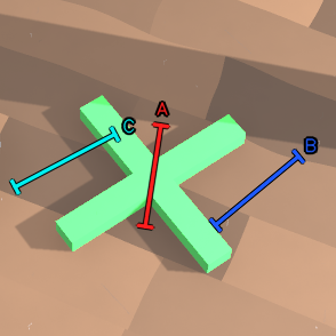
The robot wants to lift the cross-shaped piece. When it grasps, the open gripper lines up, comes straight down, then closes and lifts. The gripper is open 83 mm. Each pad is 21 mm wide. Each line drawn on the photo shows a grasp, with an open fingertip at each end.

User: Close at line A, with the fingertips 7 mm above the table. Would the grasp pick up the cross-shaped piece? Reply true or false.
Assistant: true
